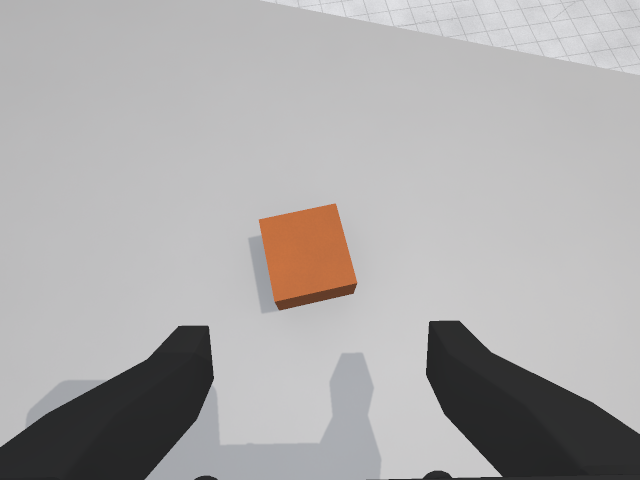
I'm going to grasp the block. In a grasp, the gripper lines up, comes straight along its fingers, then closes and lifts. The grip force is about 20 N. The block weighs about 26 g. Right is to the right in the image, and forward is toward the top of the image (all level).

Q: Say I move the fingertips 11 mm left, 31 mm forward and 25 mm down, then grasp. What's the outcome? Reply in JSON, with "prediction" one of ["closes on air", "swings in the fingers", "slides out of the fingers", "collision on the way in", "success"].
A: {"prediction": "closes on air"}
